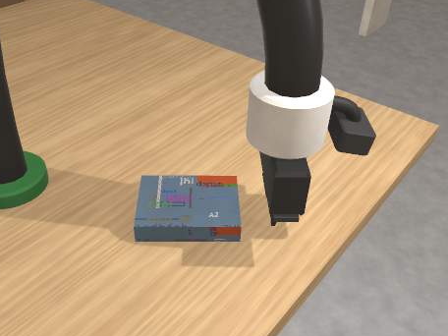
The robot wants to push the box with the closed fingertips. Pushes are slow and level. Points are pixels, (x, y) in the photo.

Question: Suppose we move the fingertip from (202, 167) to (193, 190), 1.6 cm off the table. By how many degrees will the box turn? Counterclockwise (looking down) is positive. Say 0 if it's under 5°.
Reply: 0
